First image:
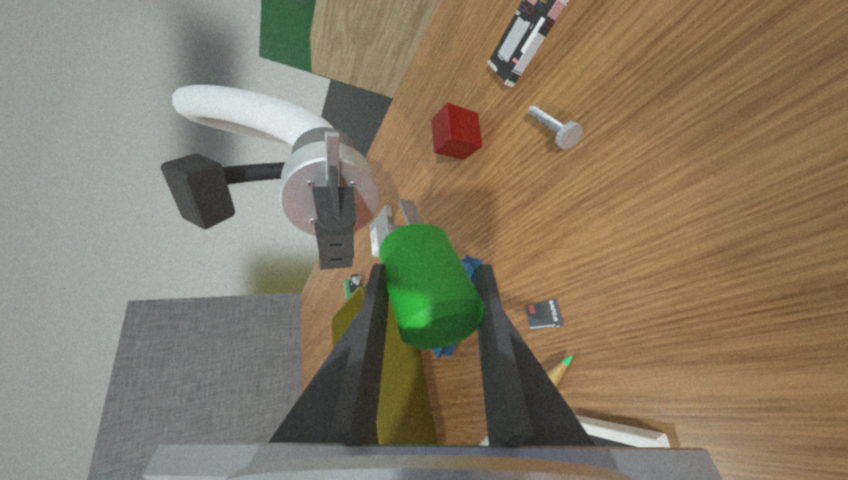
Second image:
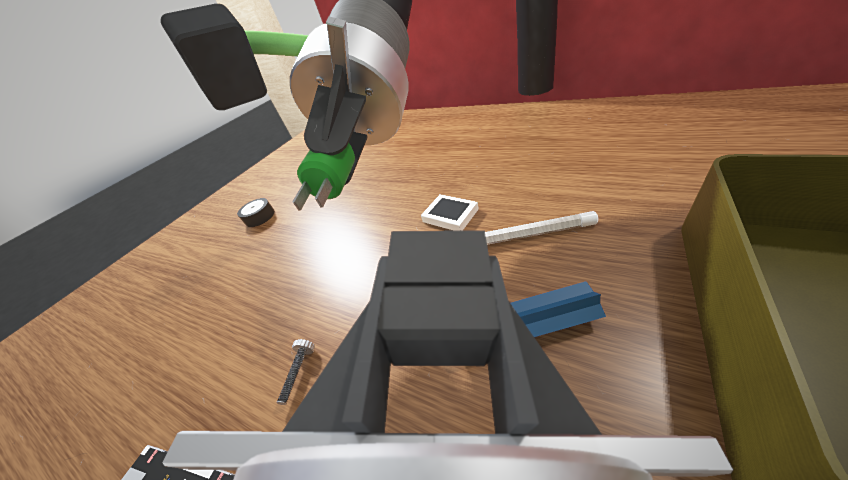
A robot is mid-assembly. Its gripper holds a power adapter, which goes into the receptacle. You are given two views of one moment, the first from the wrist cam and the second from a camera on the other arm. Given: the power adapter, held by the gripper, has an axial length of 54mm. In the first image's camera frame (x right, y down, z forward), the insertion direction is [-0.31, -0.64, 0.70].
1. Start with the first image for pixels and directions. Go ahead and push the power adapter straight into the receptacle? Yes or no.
No. Tilt the power adapter's rear end 3° towards the camera, pivoting on its tip. Turn it 10° counterclockwise, as seen from its rear end. Shift the power adapter 34.5 mm left and 60.5 mm away from the camera. Then slide it straight in.
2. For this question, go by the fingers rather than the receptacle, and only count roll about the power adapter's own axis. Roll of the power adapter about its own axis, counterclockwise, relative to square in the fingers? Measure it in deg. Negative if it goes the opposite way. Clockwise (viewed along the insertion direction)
-23
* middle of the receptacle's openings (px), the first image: (336, 252)
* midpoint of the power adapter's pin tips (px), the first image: (400, 213)
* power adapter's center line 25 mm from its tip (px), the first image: (417, 257)
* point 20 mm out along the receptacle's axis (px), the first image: (339, 275)
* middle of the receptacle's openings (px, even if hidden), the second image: (437, 252)
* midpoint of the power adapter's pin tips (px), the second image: (307, 205)
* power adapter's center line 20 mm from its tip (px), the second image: (319, 181)
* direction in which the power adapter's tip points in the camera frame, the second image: [-0.05, 0.72, -0.69]
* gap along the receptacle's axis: 49.8 mm
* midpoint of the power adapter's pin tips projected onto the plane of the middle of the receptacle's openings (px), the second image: (270, 288)
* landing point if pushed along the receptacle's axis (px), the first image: (378, 157)
